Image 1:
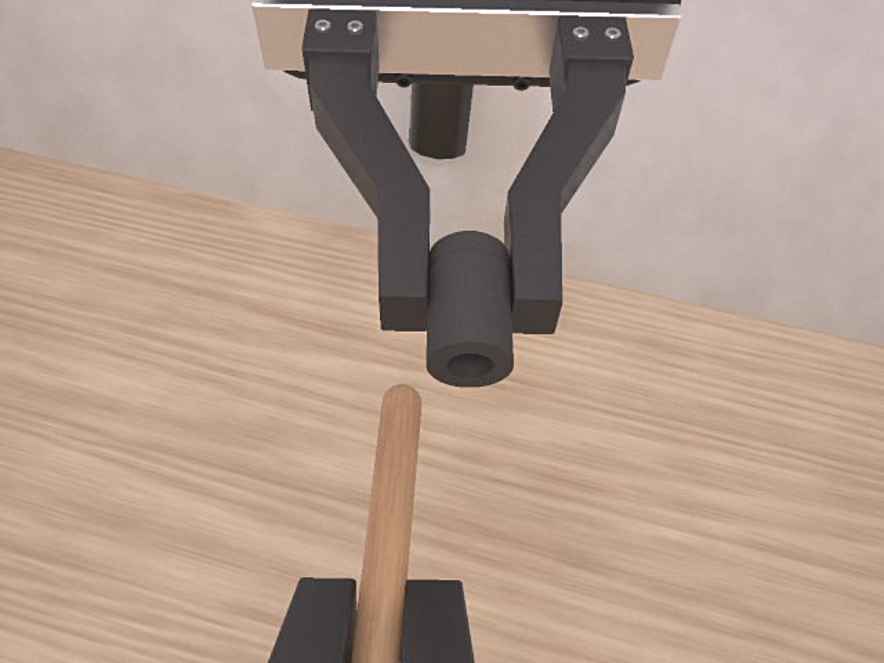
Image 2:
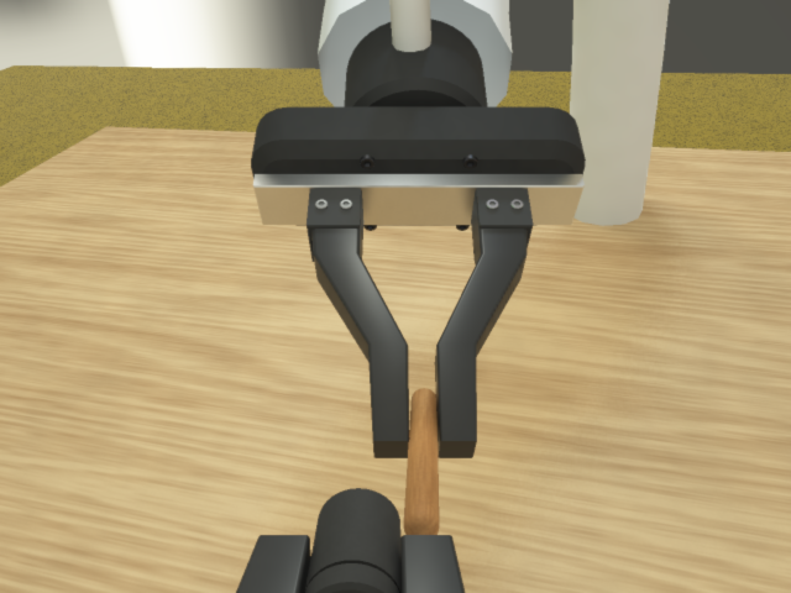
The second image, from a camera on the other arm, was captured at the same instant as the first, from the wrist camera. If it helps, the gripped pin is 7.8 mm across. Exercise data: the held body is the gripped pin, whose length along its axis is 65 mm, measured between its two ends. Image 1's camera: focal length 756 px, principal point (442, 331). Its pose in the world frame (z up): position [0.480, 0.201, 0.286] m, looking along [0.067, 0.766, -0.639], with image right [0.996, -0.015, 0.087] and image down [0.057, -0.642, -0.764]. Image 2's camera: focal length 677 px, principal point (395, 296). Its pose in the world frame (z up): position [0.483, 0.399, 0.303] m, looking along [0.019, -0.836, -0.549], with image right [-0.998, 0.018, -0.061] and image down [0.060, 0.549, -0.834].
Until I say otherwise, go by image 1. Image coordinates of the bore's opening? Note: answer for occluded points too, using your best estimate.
(469, 365)

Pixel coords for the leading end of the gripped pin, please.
(403, 386)

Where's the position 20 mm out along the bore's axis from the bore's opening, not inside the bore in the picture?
(471, 461)

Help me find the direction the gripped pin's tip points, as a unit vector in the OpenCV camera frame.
[0.06, -0.83, 0.56]

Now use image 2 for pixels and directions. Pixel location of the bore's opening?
(359, 524)

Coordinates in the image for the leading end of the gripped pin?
(421, 536)

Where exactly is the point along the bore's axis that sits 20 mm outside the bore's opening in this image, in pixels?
(363, 471)

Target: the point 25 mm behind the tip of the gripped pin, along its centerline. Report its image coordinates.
(422, 472)

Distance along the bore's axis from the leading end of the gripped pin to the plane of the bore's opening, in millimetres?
2.3 mm

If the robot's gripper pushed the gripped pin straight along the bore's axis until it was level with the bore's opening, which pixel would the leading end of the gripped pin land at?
(421, 543)

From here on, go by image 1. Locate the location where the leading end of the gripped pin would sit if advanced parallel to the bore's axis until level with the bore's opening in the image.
(404, 376)

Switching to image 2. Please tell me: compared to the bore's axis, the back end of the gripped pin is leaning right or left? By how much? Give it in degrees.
Right, 3°

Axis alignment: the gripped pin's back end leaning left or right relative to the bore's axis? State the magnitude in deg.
Right, 3°

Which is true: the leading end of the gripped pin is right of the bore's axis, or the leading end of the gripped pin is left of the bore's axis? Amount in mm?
Right, 12.9 mm

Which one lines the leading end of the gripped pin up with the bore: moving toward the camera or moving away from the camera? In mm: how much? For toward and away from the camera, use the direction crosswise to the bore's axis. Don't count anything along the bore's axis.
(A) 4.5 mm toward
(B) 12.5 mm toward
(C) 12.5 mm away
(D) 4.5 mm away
A
